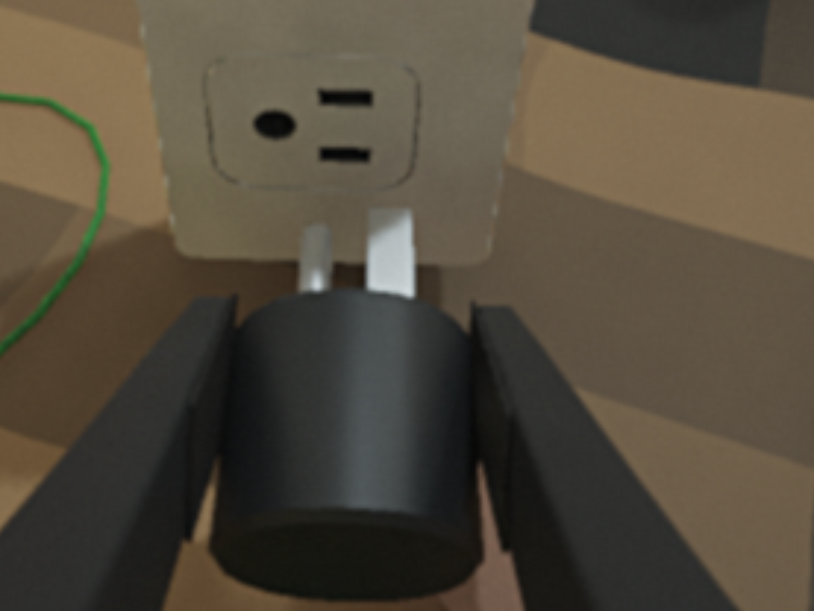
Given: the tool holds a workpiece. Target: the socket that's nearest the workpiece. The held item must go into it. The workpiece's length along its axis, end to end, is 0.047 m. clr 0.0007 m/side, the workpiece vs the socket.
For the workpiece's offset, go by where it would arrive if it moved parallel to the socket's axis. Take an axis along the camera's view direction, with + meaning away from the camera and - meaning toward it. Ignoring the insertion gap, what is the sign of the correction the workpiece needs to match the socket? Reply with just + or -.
-

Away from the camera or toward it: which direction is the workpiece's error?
Away from the camera.

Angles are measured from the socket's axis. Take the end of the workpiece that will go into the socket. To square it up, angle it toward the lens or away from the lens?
Away from the lens

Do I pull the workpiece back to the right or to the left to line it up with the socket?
left
